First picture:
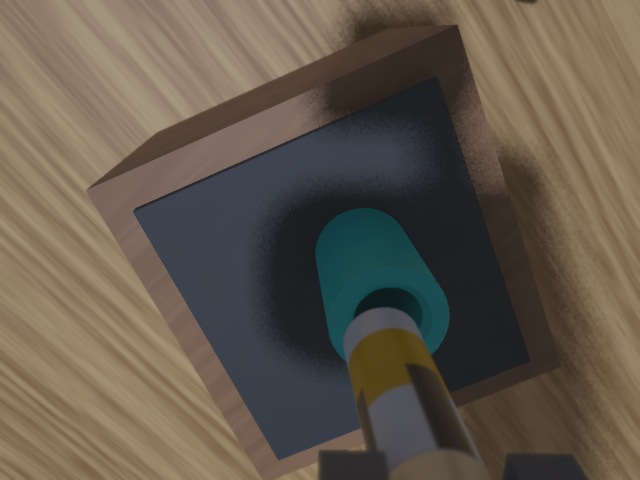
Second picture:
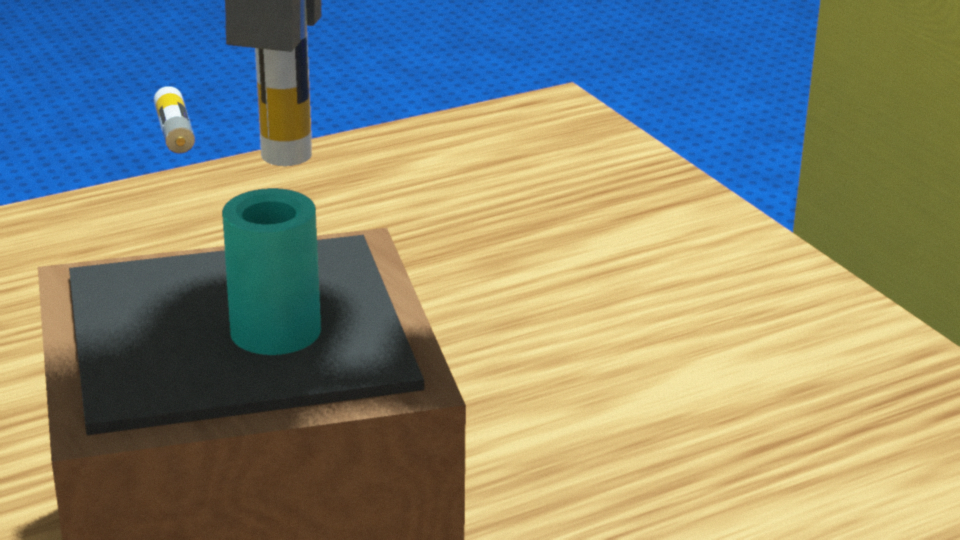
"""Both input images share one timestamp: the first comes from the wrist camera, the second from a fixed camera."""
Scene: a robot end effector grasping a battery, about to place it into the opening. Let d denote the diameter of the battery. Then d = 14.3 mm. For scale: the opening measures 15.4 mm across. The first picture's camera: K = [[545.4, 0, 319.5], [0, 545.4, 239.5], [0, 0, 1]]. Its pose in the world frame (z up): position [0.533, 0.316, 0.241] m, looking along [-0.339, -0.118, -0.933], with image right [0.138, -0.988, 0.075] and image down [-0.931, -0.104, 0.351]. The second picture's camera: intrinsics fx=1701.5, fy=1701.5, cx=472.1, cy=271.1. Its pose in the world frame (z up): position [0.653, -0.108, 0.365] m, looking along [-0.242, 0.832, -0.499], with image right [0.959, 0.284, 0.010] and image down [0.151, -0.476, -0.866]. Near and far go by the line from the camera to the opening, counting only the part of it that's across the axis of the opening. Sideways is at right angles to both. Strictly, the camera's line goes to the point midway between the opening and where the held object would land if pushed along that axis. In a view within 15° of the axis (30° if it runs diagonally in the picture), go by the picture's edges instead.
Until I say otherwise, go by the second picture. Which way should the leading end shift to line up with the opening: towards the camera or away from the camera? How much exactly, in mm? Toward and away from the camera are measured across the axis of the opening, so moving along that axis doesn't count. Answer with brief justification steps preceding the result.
The second picture: leading end at (286, 155), opening at (268, 208)
The first picture: leading end at (381, 340), opening at (389, 322)
Let g be the gap along the axis, d the offset away from the second picture's camera, and s the offset to the right in the second picture
s ≈ 5.8 mm
In the second picture it looks 14.6 mm out along the axis: 0.89 g + 0.46 d = 14.6
In the first picture it looks -2.6 mm across the axis (right is positive): -0.99 d + 0.1 s = -2.6
Solving: g = 14.7 mm, d = 3.2 mm
Final answer: 3.2 mm towards
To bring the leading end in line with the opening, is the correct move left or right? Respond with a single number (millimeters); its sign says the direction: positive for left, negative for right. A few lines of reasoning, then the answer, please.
Leading end at (286, 155), opening at (268, 208)
Gap along the axis ≈ 14.8 mm
Pushed straight in, it lands at (289, 202)
Its miss has a component of 20.4 px right
Scale that way ≈ 3.53 px/mm
Offset = 20.4 / 3.53 = 5.8 mm
Final answer: 5.8
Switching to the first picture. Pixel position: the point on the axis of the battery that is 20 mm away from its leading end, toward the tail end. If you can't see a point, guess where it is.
(404, 409)
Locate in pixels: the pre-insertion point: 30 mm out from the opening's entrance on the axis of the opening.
(424, 412)
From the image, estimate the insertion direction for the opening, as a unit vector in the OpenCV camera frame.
[-0.07, -0.35, 0.93]
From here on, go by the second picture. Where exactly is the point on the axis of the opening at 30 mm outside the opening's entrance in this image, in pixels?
(263, 112)
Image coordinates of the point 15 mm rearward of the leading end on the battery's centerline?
(284, 107)
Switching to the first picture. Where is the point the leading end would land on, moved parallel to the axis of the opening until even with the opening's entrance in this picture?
(368, 304)
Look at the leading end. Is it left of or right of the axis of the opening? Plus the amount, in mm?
2.8 mm left
